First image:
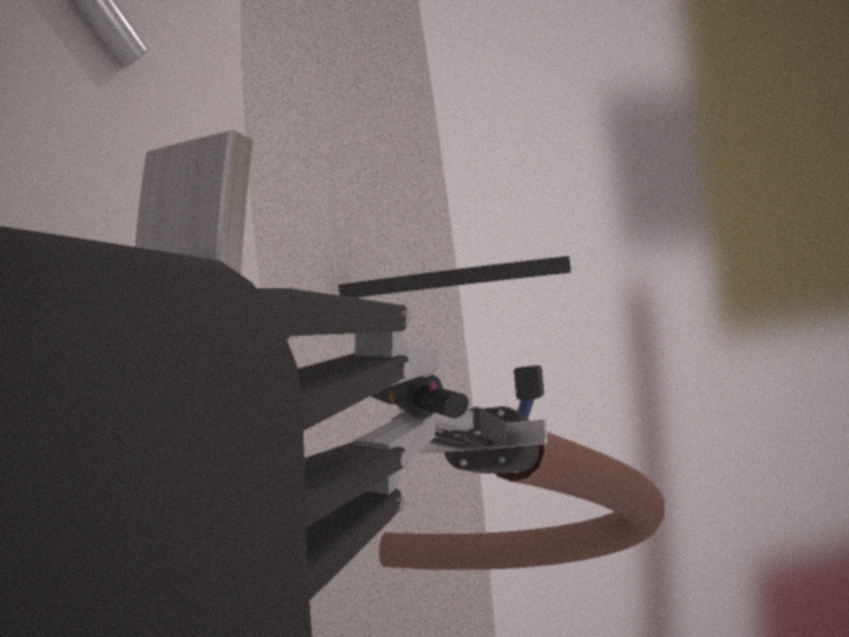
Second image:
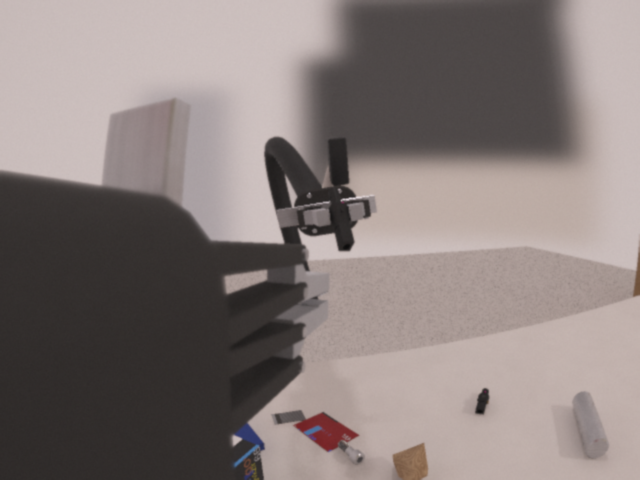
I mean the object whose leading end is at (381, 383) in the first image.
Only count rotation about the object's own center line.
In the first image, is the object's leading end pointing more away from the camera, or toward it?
away
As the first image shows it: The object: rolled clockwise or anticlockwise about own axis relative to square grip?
anticlockwise
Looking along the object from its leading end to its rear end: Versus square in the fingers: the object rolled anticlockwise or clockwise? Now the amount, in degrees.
17.5° clockwise
